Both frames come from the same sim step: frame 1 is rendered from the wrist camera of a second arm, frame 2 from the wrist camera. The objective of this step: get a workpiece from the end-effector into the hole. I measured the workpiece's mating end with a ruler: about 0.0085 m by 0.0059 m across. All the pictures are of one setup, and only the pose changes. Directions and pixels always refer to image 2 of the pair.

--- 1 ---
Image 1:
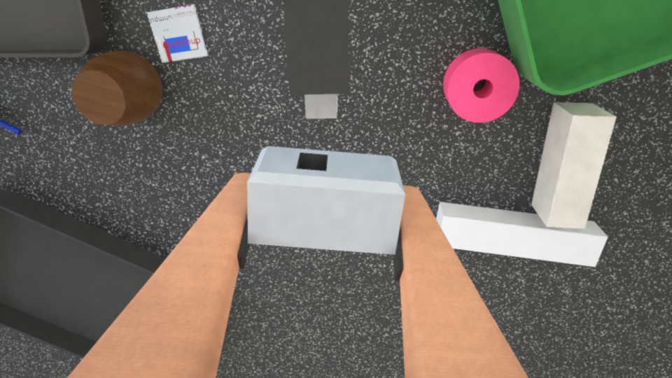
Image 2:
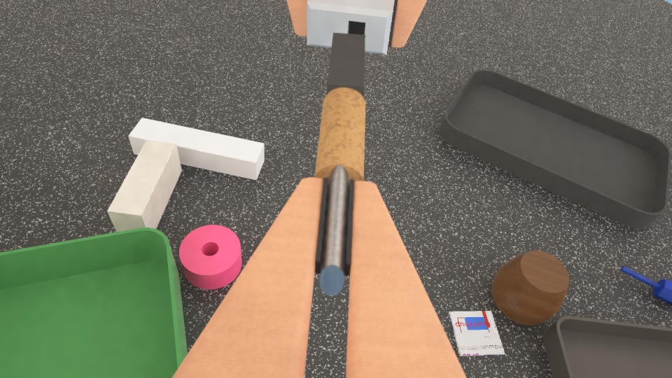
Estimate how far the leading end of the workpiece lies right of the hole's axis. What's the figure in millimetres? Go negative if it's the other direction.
-1.5

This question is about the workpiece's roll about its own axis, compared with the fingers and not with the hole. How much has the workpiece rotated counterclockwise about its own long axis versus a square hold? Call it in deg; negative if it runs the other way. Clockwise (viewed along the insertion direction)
0

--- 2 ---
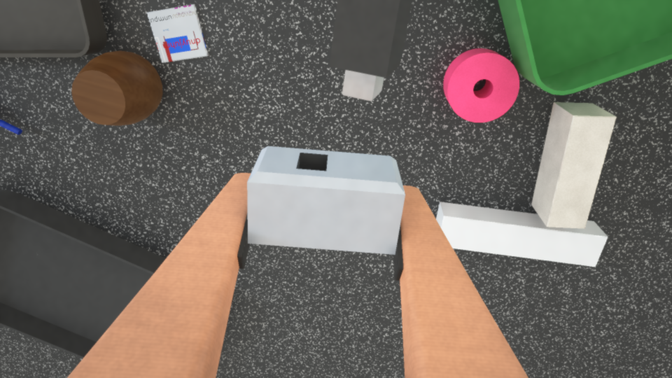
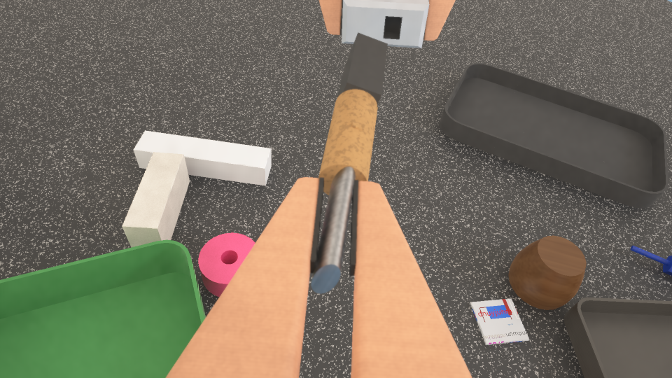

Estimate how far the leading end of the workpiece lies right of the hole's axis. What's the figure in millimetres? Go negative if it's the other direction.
-9.0

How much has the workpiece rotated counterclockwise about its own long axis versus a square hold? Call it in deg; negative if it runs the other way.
-15

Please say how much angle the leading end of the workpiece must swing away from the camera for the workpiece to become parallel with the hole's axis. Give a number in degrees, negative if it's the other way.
0
